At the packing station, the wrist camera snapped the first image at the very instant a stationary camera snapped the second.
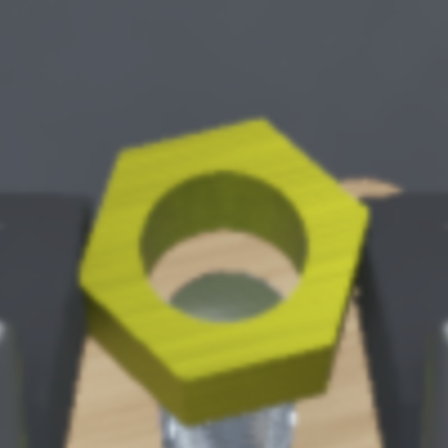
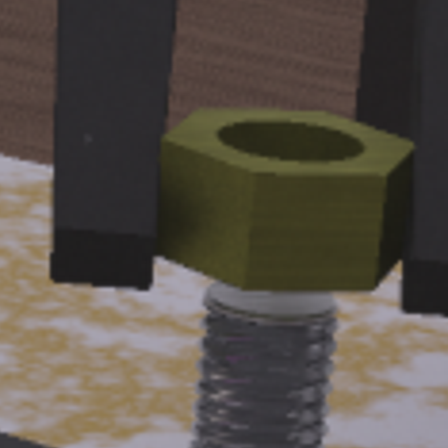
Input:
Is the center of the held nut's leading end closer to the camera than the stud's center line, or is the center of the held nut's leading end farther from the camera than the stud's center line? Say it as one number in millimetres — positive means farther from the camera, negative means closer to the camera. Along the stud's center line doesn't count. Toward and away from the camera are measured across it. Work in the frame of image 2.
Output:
-1.0
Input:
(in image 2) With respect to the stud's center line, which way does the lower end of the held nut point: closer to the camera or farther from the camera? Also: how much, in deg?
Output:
0 degrees
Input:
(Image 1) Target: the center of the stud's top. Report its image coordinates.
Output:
[227, 333]
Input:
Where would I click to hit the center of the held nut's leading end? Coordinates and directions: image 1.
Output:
[224, 303]
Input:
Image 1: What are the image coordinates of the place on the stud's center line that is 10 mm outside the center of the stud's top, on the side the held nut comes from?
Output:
[227, 280]
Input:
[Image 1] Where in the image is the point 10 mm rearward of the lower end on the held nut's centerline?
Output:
[224, 246]
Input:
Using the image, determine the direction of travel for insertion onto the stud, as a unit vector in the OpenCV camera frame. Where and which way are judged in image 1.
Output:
[0.00, 0.53, 0.85]
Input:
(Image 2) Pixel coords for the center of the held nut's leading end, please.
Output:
[279, 257]
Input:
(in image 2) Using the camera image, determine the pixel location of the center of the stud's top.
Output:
[272, 295]
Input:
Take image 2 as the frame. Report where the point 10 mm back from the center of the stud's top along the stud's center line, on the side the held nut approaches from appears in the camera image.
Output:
[283, 182]
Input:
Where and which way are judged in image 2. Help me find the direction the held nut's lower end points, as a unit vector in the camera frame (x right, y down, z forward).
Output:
[-0.11, 0.95, 0.29]
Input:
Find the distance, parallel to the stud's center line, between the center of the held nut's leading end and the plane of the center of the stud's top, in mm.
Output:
3.7 mm
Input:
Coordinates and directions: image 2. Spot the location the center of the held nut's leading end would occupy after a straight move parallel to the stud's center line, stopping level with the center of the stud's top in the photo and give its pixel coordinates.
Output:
[275, 299]
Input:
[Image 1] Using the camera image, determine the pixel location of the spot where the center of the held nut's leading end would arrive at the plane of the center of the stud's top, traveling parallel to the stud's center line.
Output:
[224, 322]
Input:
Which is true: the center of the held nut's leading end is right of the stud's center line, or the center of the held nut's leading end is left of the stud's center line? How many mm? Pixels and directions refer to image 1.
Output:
0.2 mm left
